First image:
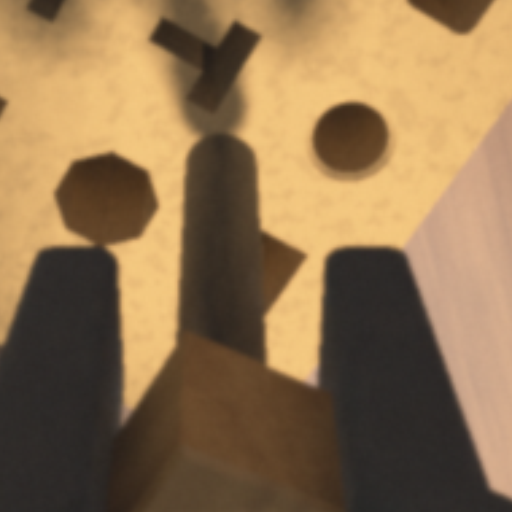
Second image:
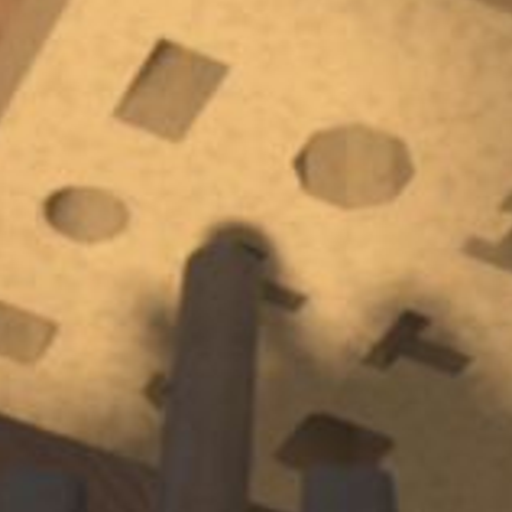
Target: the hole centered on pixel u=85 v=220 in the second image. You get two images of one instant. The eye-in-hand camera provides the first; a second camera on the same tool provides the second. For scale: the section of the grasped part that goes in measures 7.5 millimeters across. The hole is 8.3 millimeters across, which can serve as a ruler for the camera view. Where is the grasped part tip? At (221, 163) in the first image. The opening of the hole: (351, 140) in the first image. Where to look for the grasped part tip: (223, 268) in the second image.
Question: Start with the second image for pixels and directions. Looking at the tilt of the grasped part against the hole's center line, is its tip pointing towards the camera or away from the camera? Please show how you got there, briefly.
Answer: Tip at (223, 268)
20 mm back along its center line: (206, 443)
If it were straight, that would be at (206, 462)
The difference has a component of 17.3 px towards the camera
At about 7.44 px/mm, that's 17.3 / 7.44 = 2.3 mm
Its tail end leans asin(2.3 / 20) = 7° that way, so its tip points away from the camera
Final answer: Away
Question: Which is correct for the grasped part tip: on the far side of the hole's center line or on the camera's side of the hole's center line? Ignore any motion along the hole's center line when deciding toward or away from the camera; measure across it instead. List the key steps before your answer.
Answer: The second image: tip at (223, 268), hole at (85, 220)
The first image: tip at (221, 163), hole at (351, 140)
Let g be the gap along the axis, d the offset away from the second image's camera, and s the offset to the right in the second image
s ≈ 13.7 mm
In the second image it looks 2.1 mm out along the axis: 0.75 g + 0.66 d - 0.04 s = 2.1
In the first image it looks -1.4 mm out along the axis: 0.38 g - 0.81 d - 0.44 s = -1.4
Solving: g = 6.1 mm, d = -2.9 mm
Final answer: Camera's side
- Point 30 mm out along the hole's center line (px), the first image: (388, 270)
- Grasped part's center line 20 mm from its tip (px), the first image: (221, 274)
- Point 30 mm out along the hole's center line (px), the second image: (31, 506)
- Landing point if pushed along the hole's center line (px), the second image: (227, 219)
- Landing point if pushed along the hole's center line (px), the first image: (220, 141)
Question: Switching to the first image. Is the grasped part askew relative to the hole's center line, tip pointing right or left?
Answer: Right
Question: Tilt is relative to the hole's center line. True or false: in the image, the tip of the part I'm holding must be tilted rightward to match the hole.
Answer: False
